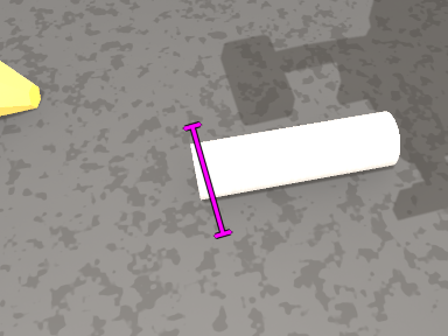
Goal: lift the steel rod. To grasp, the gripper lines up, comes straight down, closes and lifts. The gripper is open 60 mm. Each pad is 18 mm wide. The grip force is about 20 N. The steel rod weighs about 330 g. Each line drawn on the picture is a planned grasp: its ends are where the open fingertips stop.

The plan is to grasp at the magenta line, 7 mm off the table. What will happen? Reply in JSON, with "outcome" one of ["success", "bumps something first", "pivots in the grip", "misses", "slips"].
{"outcome": "success"}
